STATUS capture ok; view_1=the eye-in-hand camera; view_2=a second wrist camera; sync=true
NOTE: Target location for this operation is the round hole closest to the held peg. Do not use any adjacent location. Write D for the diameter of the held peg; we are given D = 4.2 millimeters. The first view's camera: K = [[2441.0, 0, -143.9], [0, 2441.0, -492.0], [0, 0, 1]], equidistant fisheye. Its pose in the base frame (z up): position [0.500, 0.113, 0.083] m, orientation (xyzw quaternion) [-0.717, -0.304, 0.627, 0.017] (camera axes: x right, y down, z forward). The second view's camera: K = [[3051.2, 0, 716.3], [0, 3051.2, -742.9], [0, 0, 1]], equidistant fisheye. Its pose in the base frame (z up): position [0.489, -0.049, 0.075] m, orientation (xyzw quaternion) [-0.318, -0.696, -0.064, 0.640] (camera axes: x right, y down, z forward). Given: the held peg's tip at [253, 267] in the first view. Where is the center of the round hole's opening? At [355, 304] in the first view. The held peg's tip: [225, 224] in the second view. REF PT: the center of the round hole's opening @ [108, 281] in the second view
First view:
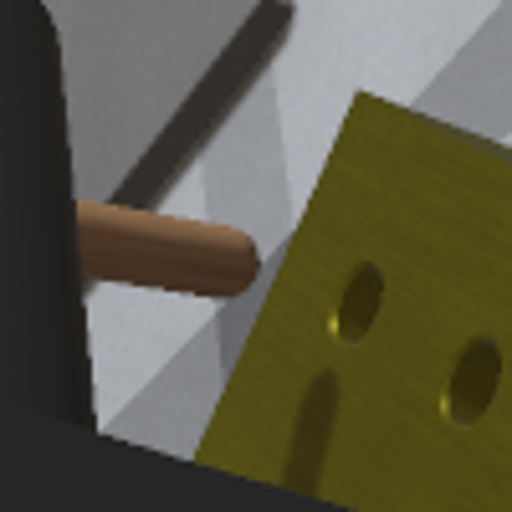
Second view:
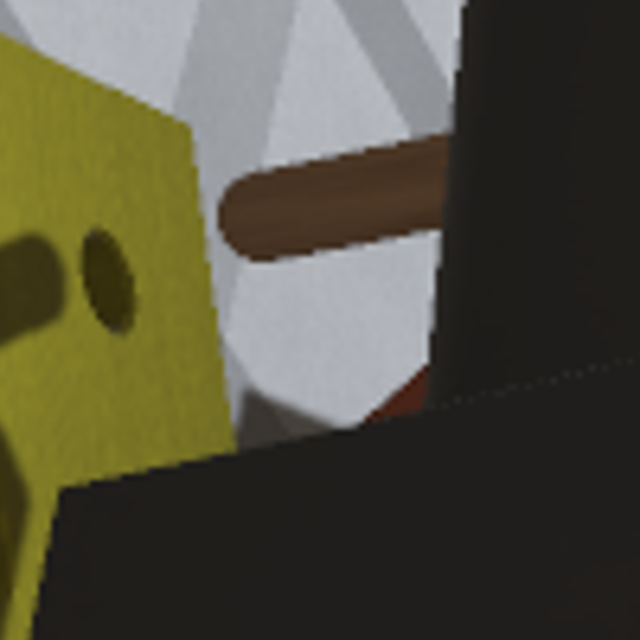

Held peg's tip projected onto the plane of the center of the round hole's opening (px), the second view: [104, 253]
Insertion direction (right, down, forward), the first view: [0.89, 0.41, 0.21]
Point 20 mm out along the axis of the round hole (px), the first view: [48, 196]
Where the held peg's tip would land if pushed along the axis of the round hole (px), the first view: [345, 299]
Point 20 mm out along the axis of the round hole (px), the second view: [511, 182]
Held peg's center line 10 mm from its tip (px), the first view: [97, 241]
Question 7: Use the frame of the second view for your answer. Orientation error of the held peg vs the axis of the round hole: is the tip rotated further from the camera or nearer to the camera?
Further
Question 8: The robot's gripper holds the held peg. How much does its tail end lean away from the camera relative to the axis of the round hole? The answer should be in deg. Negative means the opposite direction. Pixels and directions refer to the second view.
-9
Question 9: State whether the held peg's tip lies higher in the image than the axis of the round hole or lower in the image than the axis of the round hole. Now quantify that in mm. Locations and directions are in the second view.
Higher, 1 mm
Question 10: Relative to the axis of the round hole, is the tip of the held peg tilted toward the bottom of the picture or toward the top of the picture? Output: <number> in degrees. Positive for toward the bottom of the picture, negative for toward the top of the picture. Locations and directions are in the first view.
-8
